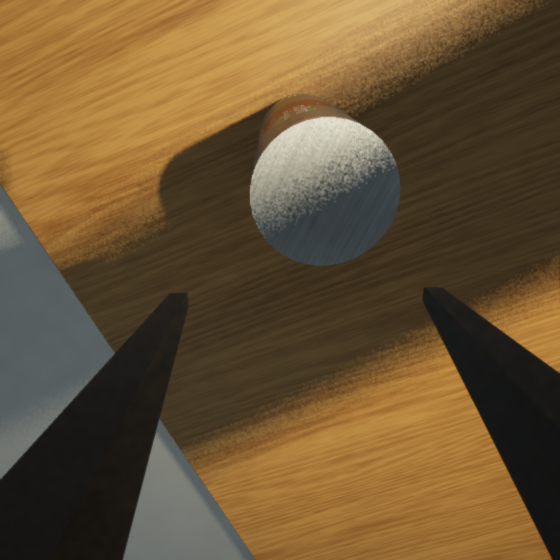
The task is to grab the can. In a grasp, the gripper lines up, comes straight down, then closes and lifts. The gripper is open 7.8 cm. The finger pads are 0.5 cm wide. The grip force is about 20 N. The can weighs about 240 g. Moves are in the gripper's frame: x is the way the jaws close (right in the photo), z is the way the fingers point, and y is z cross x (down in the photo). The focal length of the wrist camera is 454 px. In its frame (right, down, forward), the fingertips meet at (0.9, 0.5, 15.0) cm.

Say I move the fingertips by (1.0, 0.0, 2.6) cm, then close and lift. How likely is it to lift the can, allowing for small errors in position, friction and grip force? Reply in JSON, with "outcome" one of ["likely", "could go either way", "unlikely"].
{"outcome": "unlikely"}
